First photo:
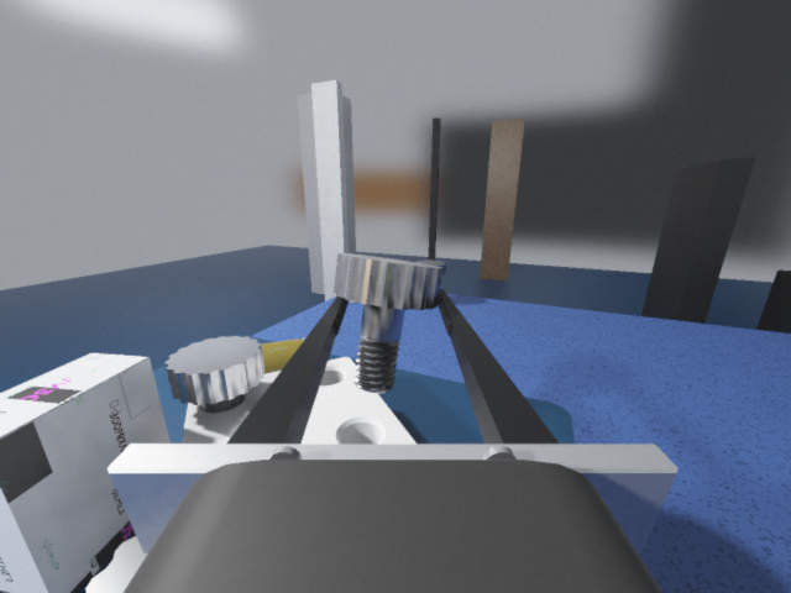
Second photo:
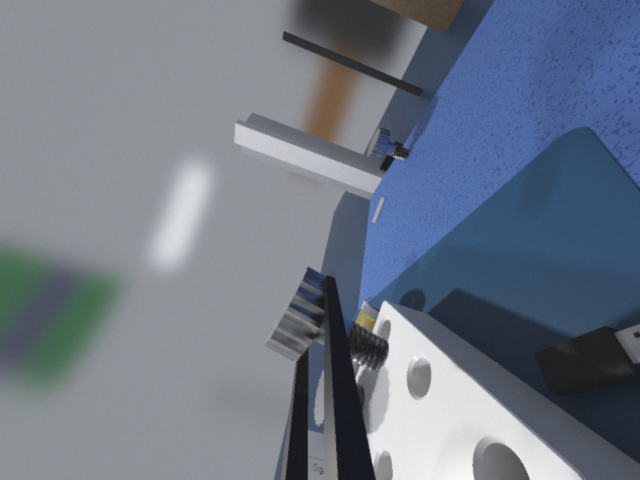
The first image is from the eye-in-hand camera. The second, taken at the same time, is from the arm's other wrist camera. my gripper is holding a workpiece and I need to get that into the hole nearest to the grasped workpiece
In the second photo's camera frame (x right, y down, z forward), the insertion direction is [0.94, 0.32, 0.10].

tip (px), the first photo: (373, 384)
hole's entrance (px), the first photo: (360, 432)
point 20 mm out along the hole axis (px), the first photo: (359, 398)
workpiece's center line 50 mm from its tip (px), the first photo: (387, 282)
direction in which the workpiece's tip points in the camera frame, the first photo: [-0.14, 0.98, 0.15]
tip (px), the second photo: (380, 355)
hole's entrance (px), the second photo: (418, 375)
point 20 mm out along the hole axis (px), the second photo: (387, 366)
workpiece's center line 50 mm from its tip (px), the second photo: (303, 313)
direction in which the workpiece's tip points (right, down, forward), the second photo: [0.87, 0.49, 0.04]
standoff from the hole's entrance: 27.9 mm
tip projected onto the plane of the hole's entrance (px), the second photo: (424, 369)
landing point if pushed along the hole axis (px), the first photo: (374, 432)
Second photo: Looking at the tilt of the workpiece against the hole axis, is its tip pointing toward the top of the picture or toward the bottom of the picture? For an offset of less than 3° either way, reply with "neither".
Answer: down
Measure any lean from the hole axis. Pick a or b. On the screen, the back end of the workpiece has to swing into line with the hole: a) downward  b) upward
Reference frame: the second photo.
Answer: a
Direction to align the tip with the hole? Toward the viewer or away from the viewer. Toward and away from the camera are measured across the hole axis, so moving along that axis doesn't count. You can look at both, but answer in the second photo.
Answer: away
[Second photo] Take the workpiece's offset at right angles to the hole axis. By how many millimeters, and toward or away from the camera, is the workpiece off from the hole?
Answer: 5.3 mm toward the camera.
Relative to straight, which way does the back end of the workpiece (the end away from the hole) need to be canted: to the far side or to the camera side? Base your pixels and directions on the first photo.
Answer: Camera side
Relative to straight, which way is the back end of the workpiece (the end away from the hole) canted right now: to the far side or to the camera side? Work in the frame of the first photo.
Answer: Far side
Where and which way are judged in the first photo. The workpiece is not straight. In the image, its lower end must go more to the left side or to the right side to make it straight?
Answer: right
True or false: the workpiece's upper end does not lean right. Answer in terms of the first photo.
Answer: false
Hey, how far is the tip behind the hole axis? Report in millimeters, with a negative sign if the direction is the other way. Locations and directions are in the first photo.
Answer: -0.7
